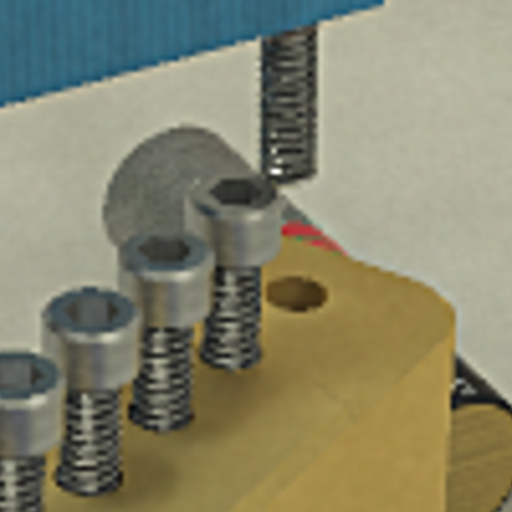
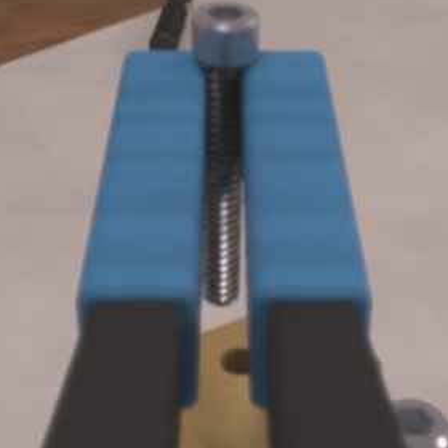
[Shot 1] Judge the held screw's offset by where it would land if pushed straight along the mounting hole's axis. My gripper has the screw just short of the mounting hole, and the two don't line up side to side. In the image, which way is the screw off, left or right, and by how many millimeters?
Left, 1.1 mm
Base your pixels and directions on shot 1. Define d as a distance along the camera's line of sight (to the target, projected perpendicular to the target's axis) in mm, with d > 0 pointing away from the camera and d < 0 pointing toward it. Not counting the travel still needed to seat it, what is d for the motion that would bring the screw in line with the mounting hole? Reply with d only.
-2.3
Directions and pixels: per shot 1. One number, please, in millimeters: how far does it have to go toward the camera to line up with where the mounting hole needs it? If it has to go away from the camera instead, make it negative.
+2.3 mm
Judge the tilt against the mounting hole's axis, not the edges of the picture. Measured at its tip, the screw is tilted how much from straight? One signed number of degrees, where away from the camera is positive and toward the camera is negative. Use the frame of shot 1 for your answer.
+2°
